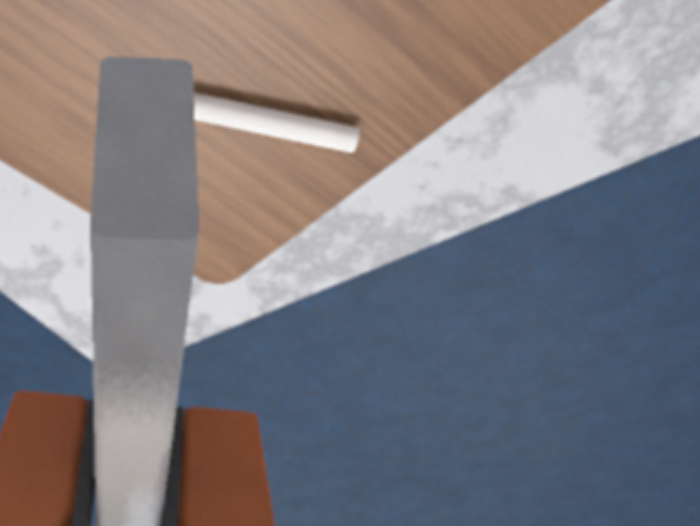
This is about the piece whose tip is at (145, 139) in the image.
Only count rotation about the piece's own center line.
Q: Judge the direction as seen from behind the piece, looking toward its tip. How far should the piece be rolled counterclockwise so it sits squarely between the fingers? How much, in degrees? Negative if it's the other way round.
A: +3.7

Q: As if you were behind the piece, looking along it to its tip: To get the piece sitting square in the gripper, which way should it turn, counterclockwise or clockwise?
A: Counterclockwise

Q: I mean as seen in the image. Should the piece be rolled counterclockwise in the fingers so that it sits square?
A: No
